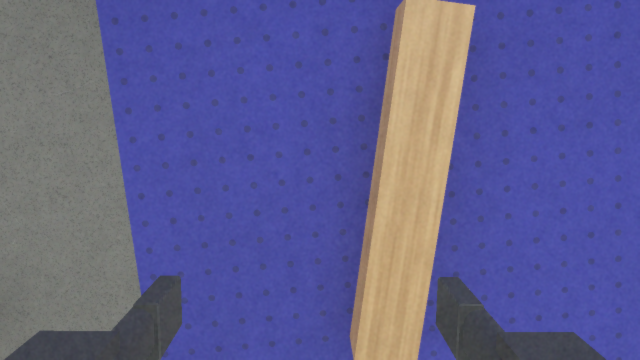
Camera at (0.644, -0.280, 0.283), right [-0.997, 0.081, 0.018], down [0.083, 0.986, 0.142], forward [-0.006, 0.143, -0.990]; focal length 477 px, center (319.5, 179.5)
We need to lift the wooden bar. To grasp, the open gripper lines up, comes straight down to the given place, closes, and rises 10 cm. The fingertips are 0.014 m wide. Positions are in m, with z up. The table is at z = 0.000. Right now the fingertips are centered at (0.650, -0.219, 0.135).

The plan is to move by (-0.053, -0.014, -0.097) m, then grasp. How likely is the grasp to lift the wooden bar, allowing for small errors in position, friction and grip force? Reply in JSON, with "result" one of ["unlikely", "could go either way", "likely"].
{"result": "unlikely"}

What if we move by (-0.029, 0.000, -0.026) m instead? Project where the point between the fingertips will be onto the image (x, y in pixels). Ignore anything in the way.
(387, 267)

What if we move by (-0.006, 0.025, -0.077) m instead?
(326, 287)

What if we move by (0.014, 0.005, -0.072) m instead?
(281, 254)

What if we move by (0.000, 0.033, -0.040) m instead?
(317, 337)
